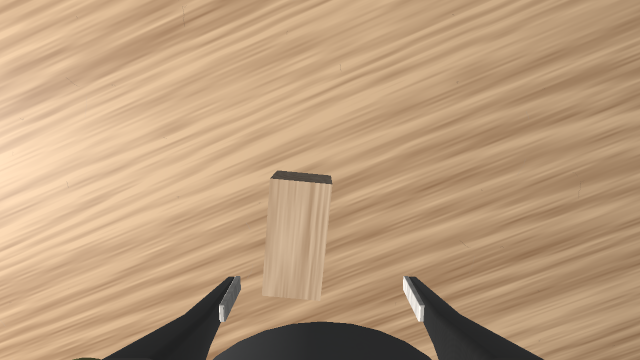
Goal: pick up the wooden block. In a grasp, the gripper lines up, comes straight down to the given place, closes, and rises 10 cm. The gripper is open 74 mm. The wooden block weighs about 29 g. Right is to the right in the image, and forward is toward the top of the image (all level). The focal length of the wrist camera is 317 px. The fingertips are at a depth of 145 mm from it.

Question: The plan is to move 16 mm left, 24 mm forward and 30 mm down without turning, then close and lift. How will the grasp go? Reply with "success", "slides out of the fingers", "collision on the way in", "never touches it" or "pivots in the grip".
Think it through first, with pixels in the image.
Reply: Open fingertips: [222, 213] and [360, 212]
Their height above the table: 11 mm
Way in: clear.
The fingers overlap it by 15 mm from their tips.
Width at the pads: 30 mm
Once gripped, the pads press on it head-on.
Weight: about 29 g
Center of mass: [297, 232], 10 mm horizontally from the middle of where it's gripped
The pads can hold that.
Answer: success

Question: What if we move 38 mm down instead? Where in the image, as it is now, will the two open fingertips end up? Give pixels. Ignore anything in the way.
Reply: [257, 249] and [386, 249]
